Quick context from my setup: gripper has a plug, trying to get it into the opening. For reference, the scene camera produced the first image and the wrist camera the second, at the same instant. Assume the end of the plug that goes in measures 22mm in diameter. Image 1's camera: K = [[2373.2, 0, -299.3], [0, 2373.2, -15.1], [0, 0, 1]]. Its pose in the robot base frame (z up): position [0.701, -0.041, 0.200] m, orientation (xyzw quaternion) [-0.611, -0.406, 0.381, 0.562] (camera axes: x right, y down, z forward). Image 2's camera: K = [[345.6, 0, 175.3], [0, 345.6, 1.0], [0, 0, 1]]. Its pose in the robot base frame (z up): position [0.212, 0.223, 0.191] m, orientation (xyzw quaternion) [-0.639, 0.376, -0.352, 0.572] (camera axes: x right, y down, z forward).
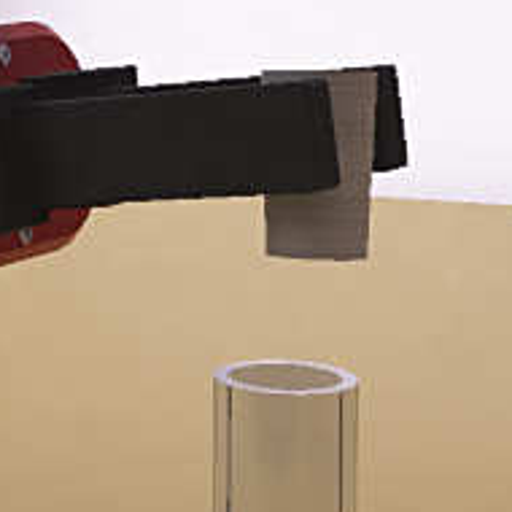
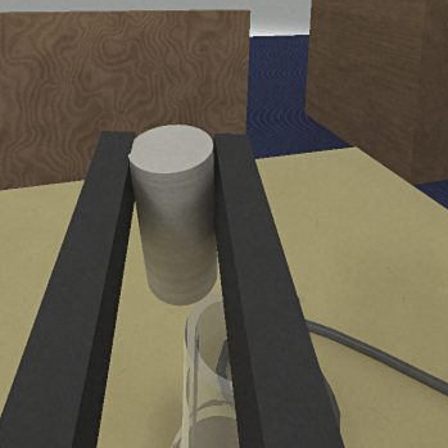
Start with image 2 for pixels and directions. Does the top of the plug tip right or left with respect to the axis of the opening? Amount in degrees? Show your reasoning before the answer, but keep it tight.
Tip at x=182, y=269
30 mm back along its center line: x=173, y=175
If it were straight, that would be at x=184, y=172
The difference has a component of 10.5 px left
At about 3.56 px/mm, that's 10.5 / 3.56 = 2.9 mm
Its top leans asin(2.9 / 30) = 6° that way, so its tip points right
So: Left, 6°
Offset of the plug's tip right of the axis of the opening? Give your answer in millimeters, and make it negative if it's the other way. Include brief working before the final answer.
Tip at x=182, y=269, opening at x=233, y=336
Gap along the axis ≈ 22.3 mm
Pushed straight in, it lands at x=180, y=338
Its miss has a component of 52.7 px left
Scale that way ≈ 3.4 px/mm
Offset = 52.7 / 3.4 = 15.5 mm
So: -15.5
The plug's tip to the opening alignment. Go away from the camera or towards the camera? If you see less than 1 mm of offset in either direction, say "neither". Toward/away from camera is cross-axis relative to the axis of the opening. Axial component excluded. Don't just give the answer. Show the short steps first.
Image 2: tip at x=182, y=269, opening at x=233, y=336
Image 1: tip at x=316, y=256, opening at x=285, y=376
Let g be the gap along the axis, d the offset away from image 2's camera, and s the offset to the right in image 2
s ≈ -15.5 mm
In image 2 it looks 11.6 mm out along the axis: 0.65 g + 0.75 d + 0.06 s = 11.6
In image 1 it looks 25.1 mm out along the axis: 0.97 g - 0.13 d - 0.2 s = 25.1
Solving: g = 22.3 mm, d = -2.6 mm
So: Away
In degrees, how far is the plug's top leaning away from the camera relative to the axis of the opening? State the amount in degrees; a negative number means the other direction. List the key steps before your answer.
If it were straight, the plug would be seen about 47° from end-on
It's seen about 44° from end-on
Its top leans 47 - 44 = 3° towards the camera, so its tip points away from the camera
So: -3
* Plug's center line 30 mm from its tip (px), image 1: x=318, y=112
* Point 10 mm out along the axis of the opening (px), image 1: x=285, y=328
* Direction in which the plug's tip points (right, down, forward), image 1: [-0.02, 1.00, -0.03]
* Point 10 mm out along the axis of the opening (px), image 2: x=234, y=306
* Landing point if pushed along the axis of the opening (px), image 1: x=315, y=361
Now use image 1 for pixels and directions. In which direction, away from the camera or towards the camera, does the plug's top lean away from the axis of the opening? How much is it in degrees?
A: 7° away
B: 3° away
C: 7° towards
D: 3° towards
A
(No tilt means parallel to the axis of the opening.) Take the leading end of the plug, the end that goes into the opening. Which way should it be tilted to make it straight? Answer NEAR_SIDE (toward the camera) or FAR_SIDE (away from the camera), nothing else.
FAR_SIDE
